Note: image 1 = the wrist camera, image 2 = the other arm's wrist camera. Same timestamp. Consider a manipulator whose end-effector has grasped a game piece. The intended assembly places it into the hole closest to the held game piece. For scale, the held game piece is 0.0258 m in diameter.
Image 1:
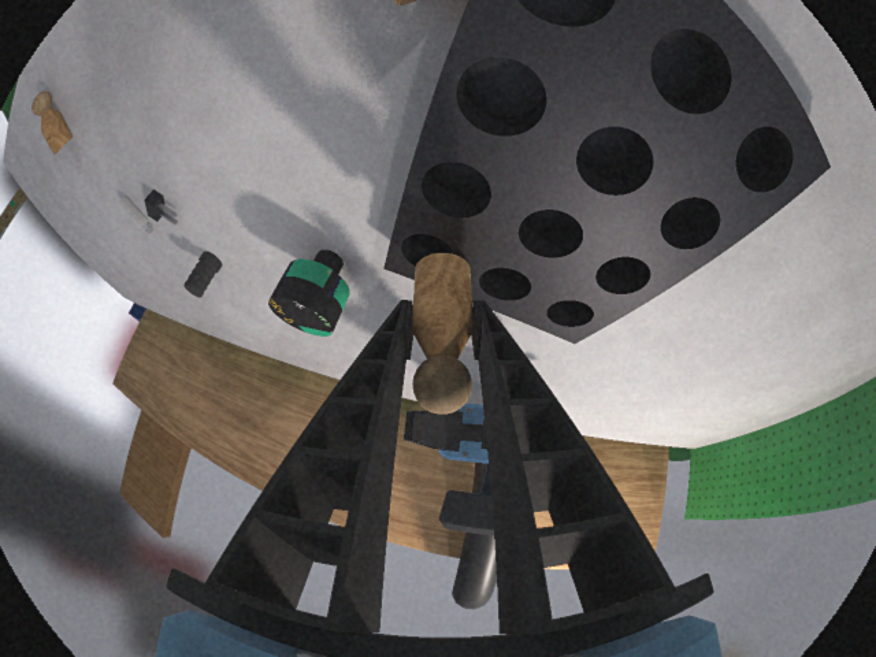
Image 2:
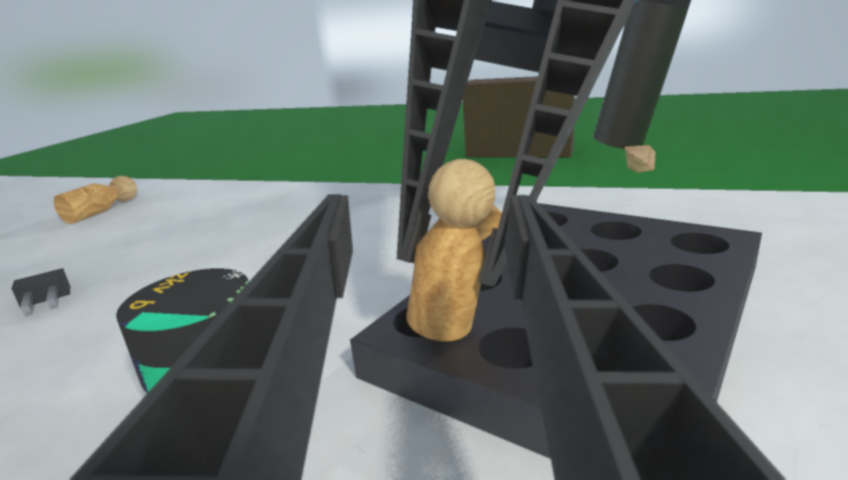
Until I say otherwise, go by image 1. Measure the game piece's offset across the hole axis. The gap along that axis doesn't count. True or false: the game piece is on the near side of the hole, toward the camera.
False
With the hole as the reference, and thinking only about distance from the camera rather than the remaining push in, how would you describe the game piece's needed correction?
Closer to the camera
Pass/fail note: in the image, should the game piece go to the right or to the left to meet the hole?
To the left
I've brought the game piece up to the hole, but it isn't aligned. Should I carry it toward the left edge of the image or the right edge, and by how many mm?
The left edge, 9.0 mm
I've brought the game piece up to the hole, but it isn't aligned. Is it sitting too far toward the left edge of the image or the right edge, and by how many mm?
The right edge, 9.0 mm
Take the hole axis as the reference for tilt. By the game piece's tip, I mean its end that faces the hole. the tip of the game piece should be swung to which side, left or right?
right
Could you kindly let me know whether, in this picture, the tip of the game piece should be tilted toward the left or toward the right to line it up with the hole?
The tip should be tilted toward the right.
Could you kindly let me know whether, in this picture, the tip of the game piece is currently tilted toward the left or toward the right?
The tip is tilted toward the left.
